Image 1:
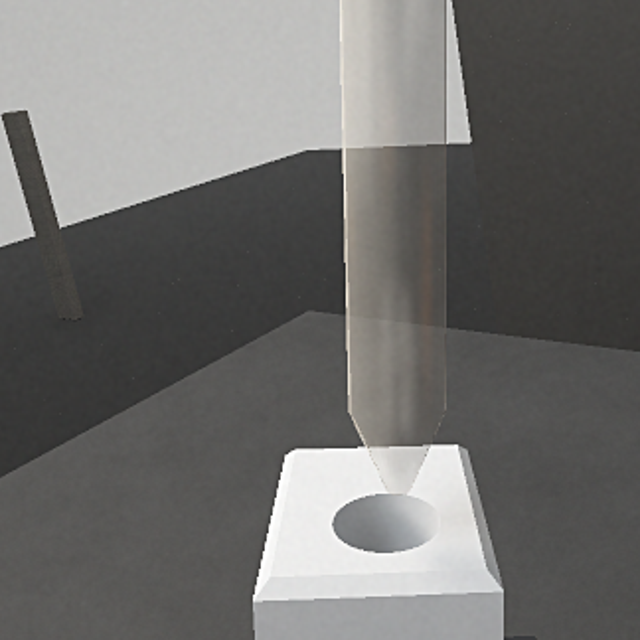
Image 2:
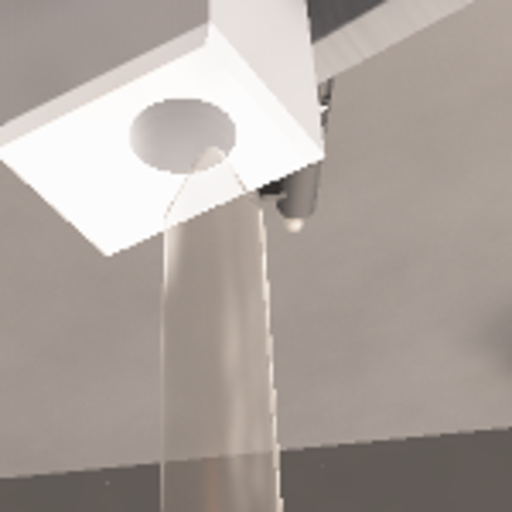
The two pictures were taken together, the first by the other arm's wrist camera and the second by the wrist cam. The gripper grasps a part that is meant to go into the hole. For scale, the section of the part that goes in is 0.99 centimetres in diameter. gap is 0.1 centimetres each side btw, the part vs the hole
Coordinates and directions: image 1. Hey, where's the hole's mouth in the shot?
(386, 521)

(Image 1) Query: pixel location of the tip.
(398, 489)

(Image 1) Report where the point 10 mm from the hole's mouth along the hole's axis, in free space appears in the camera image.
(385, 436)

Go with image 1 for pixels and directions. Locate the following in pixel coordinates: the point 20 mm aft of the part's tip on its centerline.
(396, 301)

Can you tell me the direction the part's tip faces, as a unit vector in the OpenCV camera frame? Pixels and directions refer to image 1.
[0.01, 0.98, 0.18]

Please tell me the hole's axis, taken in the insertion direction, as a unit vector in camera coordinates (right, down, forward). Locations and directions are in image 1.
[0.01, 0.98, 0.19]

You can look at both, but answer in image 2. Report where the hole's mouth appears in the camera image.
(182, 136)

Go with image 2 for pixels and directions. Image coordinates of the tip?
(211, 154)

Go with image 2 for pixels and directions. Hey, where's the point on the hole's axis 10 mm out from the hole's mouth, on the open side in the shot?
(183, 205)

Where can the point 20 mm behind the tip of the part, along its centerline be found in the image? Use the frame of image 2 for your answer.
(215, 310)

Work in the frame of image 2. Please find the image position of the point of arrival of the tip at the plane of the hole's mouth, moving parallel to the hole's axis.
(210, 113)

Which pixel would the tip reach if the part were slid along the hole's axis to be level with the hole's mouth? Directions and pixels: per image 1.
(399, 543)
